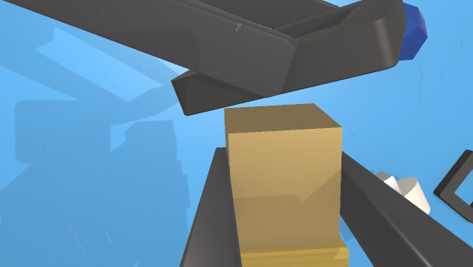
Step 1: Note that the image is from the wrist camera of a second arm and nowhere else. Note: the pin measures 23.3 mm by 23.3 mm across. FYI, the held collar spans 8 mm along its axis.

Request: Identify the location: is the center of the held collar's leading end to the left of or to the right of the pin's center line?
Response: right
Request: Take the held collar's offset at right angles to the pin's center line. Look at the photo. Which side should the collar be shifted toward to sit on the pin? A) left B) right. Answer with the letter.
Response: A
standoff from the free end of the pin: 11 mm
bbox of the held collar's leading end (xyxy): [181, 20, 407, 118]
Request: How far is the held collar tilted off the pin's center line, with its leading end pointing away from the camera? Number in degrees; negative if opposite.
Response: 3.1
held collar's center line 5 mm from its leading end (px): (296, 44)
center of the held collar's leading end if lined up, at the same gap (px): (275, 67)
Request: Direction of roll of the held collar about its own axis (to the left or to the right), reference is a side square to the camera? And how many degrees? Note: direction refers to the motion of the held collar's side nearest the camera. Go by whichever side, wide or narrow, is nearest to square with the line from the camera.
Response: left, 17.8 deg
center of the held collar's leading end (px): (302, 65)
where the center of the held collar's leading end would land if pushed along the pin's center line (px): (302, 114)
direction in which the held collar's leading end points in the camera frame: [0.34, 0.91, 0.25]
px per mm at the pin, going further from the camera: 1.1
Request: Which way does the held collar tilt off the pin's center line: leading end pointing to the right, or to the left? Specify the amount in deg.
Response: right, 16.8 deg
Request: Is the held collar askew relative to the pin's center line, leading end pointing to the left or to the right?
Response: right
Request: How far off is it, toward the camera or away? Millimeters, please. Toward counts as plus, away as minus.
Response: -2 mm
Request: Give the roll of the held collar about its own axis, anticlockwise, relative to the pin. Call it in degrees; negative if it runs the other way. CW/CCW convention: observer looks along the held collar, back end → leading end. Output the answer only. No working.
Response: -27.9
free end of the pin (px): (276, 116)
